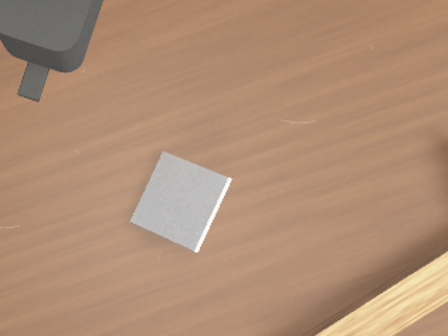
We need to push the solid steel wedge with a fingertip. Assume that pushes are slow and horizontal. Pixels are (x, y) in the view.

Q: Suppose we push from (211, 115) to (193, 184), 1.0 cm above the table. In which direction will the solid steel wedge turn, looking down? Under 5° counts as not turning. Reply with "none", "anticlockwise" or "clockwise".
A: none
